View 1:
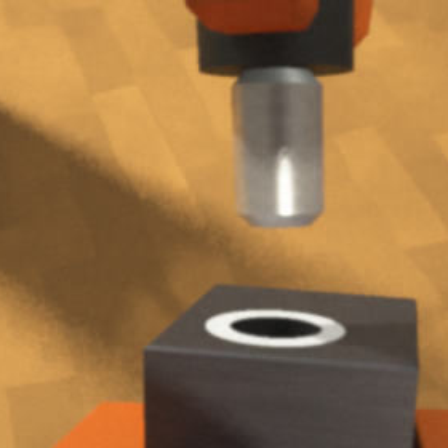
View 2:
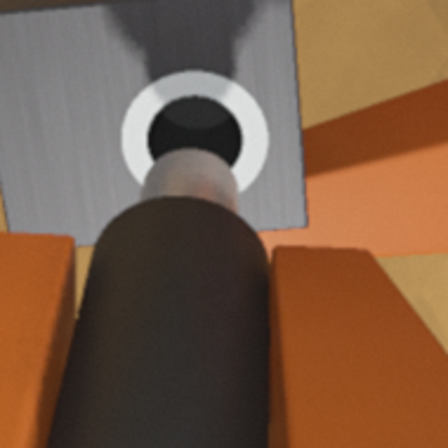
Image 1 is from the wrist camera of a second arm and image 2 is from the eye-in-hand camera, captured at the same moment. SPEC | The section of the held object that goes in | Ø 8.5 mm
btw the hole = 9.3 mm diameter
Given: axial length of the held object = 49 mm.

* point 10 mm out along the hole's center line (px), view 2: [192, 185]
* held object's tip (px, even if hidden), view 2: [191, 185]
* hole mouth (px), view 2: [194, 140]
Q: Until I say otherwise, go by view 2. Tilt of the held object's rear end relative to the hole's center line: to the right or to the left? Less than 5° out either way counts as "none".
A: none
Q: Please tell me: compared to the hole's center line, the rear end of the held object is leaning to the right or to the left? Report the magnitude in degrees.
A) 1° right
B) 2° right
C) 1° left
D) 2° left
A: D
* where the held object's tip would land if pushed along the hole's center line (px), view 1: [276, 327]
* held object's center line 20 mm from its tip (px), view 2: [175, 318]
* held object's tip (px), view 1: [280, 225]
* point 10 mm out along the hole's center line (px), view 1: [279, 226]
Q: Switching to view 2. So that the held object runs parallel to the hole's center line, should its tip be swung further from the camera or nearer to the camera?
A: further
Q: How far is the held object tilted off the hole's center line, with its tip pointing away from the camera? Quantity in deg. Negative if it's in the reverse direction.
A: -5
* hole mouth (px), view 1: [275, 327]
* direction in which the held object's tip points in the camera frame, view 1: [0.01, 0.97, 0.25]
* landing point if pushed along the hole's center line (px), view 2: [193, 140]
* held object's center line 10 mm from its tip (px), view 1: [277, 116]
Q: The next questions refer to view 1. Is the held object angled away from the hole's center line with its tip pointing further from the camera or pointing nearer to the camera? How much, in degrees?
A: 3° nearer
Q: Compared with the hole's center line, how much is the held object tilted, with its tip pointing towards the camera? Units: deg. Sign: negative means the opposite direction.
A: 3
